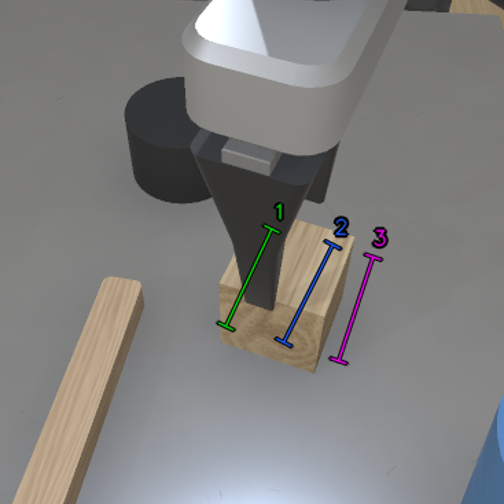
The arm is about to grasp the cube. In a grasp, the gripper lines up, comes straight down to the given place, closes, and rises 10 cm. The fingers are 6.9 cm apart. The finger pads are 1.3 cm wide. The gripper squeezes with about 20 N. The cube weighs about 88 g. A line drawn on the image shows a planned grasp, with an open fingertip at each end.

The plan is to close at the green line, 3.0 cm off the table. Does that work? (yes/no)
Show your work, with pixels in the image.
Open fingertips: (225, 326) and (271, 229)
Way in: clear.
The fingers overlap it by 2.3 cm from their tips.
Width at the pads: 5.2 cm
Once gripped, the pads press on it head-on.
Weight: about 88 g
Center of mass: (286, 290), 2.3 cm horizontally from the middle of where it's gripped
The pads can hold that.
Answer: yes
